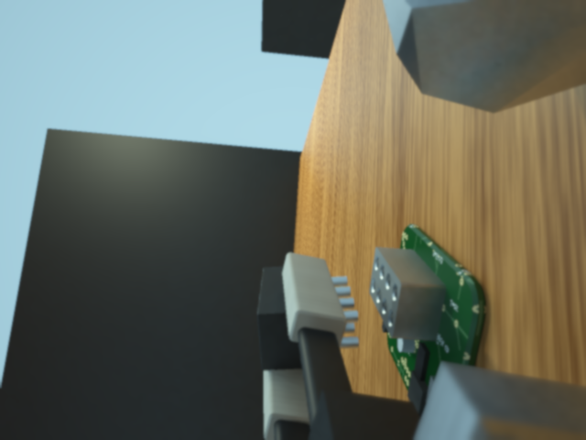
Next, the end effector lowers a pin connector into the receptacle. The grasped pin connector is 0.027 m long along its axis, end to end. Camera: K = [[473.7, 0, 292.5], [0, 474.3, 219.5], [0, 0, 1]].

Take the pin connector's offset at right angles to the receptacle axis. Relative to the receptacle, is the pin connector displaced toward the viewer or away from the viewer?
Toward the viewer

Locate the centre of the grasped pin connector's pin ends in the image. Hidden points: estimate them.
[352, 309]

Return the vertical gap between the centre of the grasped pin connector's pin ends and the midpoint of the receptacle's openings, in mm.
9.8

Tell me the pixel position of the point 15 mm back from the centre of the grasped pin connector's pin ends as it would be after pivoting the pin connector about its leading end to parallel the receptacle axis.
[302, 305]

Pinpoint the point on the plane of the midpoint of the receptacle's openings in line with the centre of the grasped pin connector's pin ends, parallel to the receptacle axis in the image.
[384, 311]

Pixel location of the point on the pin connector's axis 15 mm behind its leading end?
[302, 312]

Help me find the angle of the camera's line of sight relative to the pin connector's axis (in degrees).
84

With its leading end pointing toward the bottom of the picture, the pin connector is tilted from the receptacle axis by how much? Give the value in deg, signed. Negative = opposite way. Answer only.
-7

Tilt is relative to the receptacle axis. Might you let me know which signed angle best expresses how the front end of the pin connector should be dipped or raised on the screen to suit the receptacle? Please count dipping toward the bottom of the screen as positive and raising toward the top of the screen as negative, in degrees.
+7°

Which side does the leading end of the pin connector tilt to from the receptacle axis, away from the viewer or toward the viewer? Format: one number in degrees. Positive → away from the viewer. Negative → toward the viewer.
-5

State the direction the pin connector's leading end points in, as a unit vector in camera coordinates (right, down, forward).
[1.00, -0.06, 0.00]
